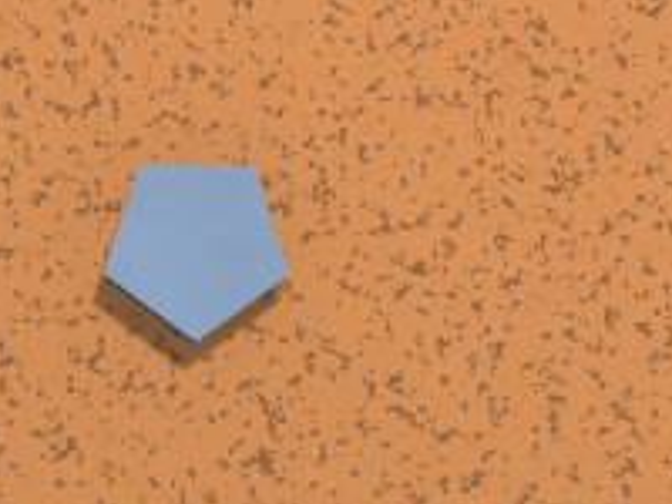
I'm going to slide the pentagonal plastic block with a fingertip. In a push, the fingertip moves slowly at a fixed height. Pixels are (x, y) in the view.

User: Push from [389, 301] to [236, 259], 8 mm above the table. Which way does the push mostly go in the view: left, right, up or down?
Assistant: left

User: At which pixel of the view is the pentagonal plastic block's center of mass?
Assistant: [195, 247]

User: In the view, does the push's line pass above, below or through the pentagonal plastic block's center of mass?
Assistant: Through it

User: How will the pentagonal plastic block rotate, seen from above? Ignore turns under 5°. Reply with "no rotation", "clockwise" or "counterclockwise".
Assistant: no rotation
